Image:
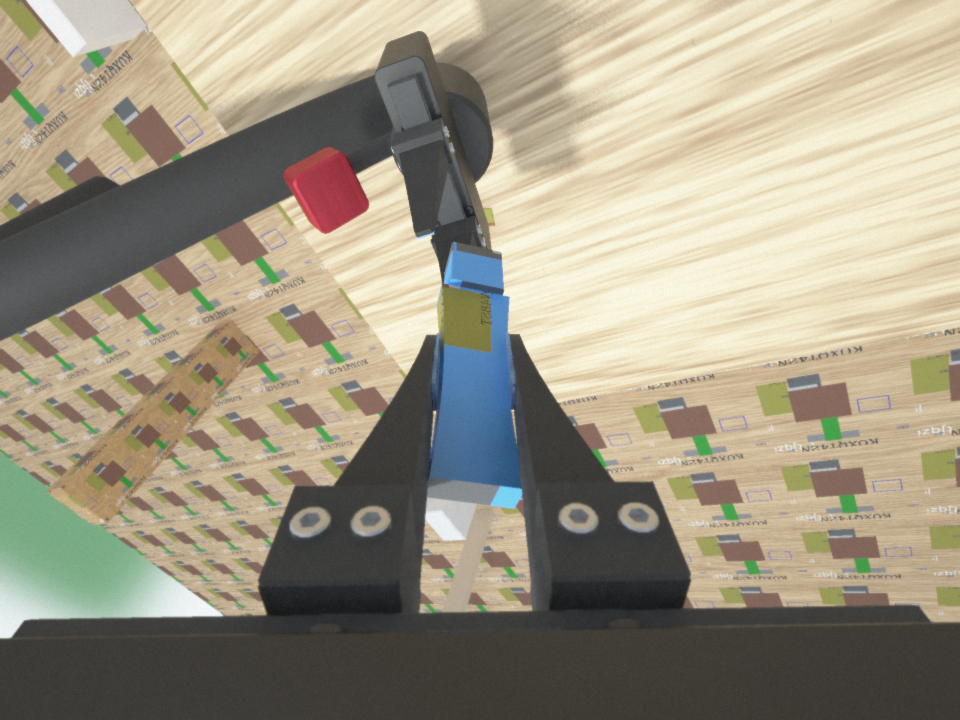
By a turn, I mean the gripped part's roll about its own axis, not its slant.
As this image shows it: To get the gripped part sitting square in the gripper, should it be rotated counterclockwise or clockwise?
Counterclockwise
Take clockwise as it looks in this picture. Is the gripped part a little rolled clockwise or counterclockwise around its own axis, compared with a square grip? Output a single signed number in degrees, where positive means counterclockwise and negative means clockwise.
-14.4
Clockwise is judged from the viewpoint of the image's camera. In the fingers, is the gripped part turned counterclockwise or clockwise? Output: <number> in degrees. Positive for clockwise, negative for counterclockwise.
14.4
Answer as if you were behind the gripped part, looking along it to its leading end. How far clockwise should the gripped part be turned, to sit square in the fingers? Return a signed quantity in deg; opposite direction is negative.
-14.4
